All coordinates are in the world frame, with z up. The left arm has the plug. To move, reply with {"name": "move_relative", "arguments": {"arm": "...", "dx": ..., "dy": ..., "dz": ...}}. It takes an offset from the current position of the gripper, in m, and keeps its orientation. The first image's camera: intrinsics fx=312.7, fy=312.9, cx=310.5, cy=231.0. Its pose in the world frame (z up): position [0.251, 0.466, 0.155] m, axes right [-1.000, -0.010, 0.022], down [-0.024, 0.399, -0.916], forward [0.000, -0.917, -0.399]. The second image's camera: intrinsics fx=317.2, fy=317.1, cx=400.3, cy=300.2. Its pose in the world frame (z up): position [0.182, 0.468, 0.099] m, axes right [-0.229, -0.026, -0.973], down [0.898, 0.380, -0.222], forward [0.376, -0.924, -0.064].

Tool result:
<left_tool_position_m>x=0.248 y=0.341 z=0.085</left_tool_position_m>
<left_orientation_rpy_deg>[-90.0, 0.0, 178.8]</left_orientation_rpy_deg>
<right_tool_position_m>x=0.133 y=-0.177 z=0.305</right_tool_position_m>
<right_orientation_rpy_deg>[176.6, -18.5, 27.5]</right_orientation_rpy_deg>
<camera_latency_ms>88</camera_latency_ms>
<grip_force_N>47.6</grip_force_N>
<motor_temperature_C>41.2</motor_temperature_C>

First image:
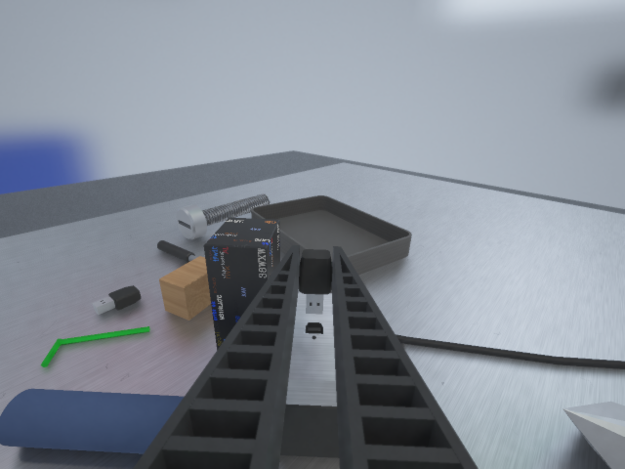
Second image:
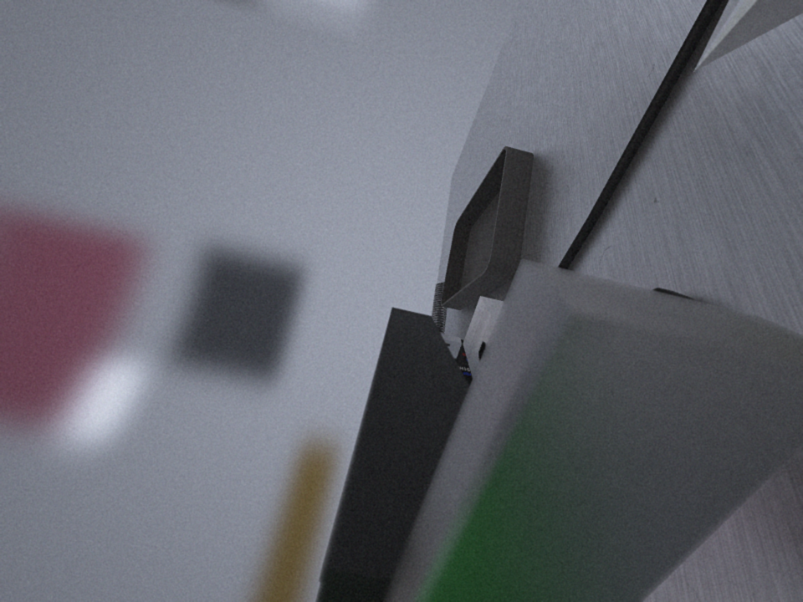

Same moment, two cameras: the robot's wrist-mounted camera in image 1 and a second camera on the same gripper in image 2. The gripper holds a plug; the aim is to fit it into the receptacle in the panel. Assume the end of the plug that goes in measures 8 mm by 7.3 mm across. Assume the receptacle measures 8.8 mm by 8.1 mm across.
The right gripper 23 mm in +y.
{"name": "move_relative", "arguments": {"arm": "right", "dx": 0.000, "dy": 0.023, "dz": 0.000}}
